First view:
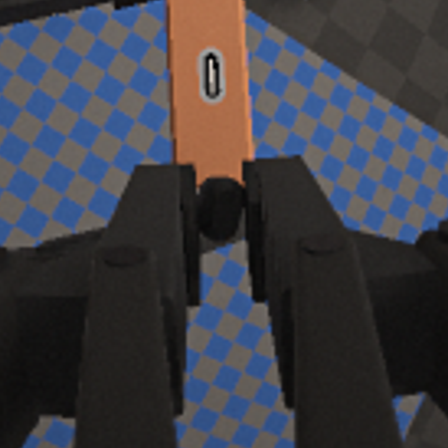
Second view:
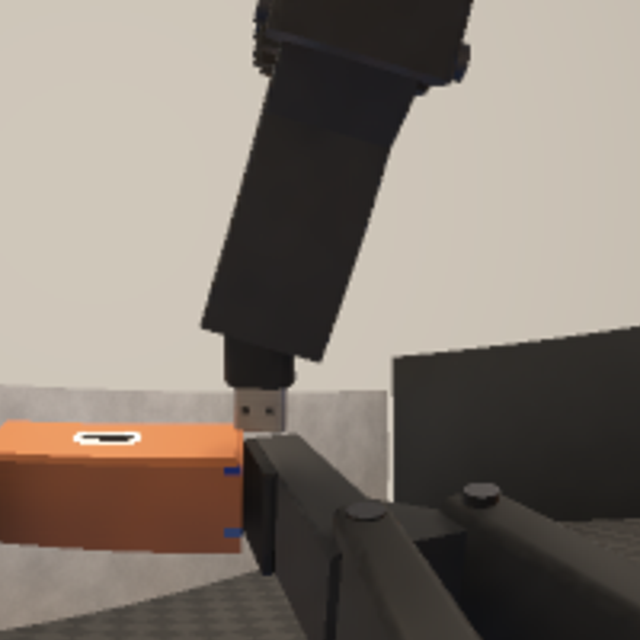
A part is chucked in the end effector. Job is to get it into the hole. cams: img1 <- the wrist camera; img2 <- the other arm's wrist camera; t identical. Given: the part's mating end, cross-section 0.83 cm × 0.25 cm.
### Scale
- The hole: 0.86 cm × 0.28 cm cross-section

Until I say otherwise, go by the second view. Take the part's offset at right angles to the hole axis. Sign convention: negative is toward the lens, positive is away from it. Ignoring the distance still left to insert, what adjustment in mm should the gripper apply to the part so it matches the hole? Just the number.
5
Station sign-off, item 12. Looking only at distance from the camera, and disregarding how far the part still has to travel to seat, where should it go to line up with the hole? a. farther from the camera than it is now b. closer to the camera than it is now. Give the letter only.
a
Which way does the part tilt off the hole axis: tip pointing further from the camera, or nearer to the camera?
nearer
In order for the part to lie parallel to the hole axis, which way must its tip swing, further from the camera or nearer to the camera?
further
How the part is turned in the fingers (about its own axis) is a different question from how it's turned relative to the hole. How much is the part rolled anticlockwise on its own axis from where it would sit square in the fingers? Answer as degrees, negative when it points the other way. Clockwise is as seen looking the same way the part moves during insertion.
-17
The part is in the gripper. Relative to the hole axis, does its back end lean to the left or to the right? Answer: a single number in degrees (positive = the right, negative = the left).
1
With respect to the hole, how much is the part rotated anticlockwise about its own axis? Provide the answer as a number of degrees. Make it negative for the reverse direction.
-17
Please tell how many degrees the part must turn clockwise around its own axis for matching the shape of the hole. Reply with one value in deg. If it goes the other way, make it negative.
-17
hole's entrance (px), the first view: (211, 75)
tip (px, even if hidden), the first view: (208, 203)
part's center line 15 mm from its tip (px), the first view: (219, 208)
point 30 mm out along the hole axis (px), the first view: (210, 53)
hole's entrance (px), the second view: (107, 437)
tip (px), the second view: (260, 430)
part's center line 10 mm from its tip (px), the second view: (259, 365)
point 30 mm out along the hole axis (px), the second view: (95, 249)
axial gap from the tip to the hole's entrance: 2 mm
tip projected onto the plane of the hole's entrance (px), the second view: (260, 442)
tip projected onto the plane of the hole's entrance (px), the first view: (209, 202)
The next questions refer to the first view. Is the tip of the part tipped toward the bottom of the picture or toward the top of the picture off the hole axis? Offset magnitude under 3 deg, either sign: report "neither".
neither
